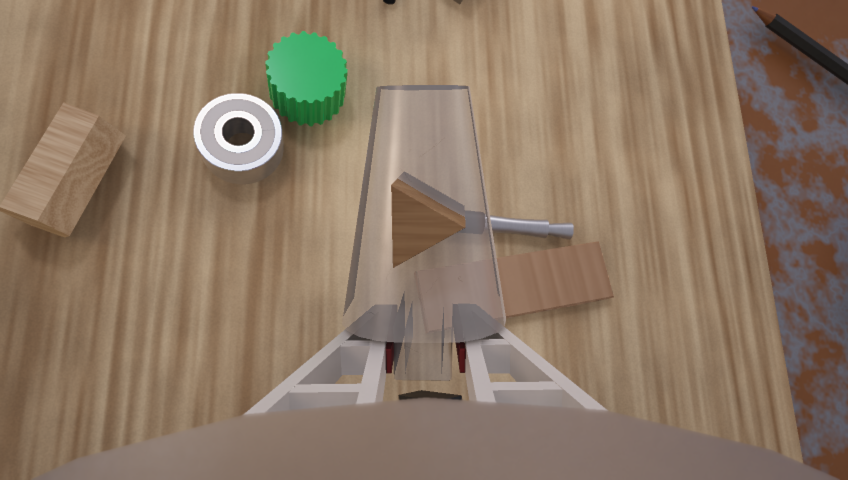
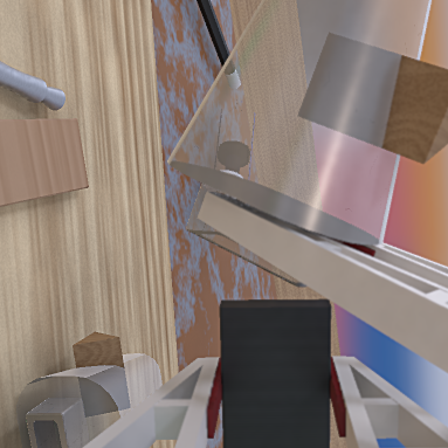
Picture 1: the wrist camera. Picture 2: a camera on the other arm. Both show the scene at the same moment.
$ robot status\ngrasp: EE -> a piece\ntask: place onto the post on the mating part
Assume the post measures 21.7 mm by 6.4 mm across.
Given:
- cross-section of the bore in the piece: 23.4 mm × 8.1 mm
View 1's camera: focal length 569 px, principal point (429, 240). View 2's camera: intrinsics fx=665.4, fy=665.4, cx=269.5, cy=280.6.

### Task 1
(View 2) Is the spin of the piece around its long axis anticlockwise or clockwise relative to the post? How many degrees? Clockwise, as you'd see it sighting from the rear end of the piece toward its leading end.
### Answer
clockwise, 29.8 degrees
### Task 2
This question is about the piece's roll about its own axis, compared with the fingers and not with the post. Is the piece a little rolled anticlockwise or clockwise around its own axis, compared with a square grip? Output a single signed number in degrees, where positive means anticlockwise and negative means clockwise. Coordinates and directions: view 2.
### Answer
-3.5
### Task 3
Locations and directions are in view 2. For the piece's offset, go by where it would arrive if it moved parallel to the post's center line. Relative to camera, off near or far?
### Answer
Far
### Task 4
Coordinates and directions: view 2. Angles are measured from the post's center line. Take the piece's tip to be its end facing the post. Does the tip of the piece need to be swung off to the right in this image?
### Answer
Yes.
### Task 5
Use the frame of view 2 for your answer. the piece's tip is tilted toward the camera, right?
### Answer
no
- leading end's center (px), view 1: (426, 354)
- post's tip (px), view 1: (428, 395)
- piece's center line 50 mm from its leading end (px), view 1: (424, 143)
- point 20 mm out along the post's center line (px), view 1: (415, 308)
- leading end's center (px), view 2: (255, 257)
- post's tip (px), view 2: (275, 303)
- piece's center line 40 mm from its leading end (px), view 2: (330, 59)
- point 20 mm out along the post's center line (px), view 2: (274, 201)
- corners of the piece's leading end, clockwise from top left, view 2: (183, 229), (218, 231), (326, 285), (299, 288)
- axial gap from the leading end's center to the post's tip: 9 mm
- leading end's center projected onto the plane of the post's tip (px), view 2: (255, 300)
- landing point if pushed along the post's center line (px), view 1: (431, 391)
